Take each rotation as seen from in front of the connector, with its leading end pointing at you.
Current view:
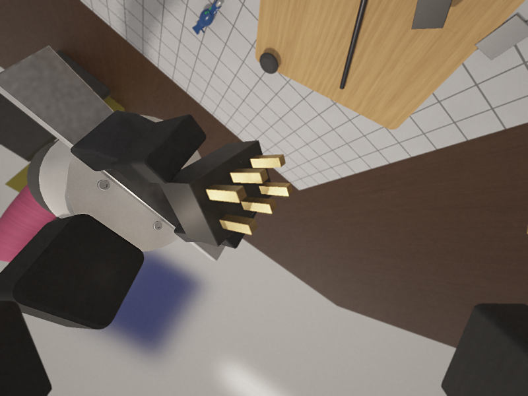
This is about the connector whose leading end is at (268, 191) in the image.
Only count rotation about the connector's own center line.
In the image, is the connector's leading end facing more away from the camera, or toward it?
toward
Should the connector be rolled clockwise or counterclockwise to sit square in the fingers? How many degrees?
20 degrees counterclockwise
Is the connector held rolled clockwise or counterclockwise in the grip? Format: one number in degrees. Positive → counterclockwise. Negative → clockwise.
-20
